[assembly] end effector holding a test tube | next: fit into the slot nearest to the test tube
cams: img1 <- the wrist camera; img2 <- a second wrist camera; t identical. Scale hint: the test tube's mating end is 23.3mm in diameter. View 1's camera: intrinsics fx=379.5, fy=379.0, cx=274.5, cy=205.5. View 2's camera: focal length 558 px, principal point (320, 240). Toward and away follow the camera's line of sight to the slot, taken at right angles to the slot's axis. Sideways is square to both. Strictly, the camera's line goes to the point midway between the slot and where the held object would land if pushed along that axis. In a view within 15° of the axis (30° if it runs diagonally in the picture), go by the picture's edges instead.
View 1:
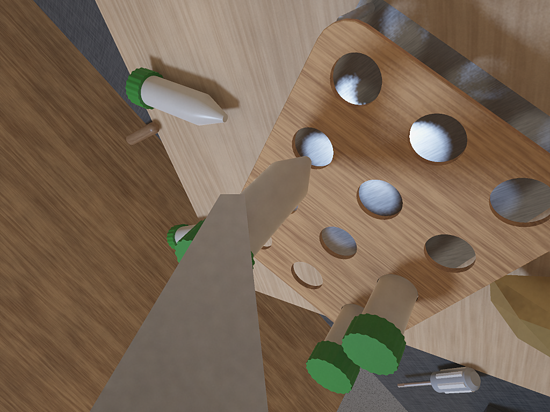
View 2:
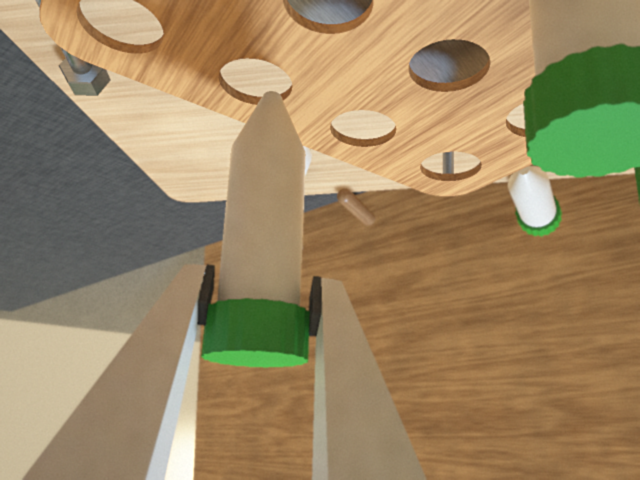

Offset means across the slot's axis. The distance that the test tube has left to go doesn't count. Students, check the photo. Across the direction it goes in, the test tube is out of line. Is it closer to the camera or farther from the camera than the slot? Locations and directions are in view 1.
Farther

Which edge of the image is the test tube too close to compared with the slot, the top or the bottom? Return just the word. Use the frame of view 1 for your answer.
bottom

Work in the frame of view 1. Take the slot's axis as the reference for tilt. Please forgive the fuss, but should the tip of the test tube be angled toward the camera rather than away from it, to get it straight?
No

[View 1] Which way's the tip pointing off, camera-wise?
Toward the camera.

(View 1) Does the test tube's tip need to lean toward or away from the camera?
It needs to lean away from the camera.
